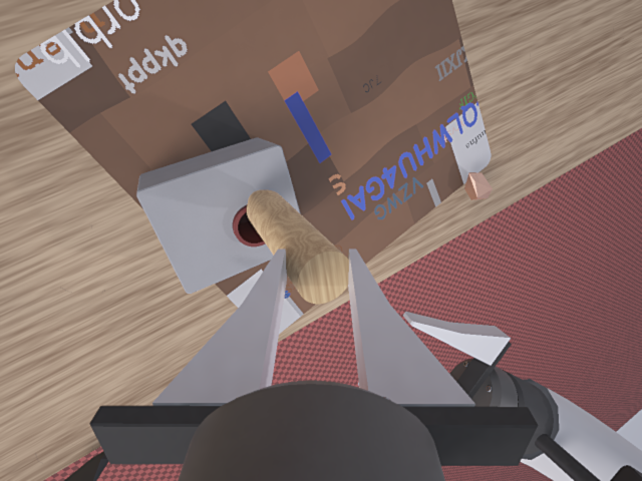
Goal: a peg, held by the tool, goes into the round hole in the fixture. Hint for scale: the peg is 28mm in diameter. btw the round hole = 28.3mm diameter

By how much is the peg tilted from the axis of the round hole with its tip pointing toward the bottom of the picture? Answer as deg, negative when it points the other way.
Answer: -3
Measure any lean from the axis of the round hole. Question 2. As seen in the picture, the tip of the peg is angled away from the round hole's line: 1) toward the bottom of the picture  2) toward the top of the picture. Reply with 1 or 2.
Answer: 2
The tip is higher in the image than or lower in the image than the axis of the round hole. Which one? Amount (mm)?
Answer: higher, 19.3 mm
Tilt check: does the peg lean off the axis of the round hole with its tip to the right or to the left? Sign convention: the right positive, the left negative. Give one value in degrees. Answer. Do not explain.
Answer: 0
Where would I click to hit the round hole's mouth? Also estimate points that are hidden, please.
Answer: (256, 226)
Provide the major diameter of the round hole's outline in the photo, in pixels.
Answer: 37 px
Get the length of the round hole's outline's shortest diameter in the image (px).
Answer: 34 px
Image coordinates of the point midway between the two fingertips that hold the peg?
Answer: (317, 262)
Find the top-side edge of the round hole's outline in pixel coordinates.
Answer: (254, 208)
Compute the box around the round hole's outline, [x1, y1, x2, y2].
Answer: [237, 208, 273, 243]
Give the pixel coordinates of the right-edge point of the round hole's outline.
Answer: (273, 223)
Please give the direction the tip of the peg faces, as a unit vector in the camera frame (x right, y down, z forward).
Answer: [-0.40, -0.39, 0.83]
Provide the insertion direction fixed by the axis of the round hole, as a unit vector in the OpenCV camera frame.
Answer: [-0.41, -0.34, 0.85]
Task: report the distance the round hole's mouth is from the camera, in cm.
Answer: 27.0 cm
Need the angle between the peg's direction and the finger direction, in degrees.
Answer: 24°
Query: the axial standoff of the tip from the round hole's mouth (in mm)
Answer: 1.6 mm
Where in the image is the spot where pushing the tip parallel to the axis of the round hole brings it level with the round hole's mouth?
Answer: (259, 201)
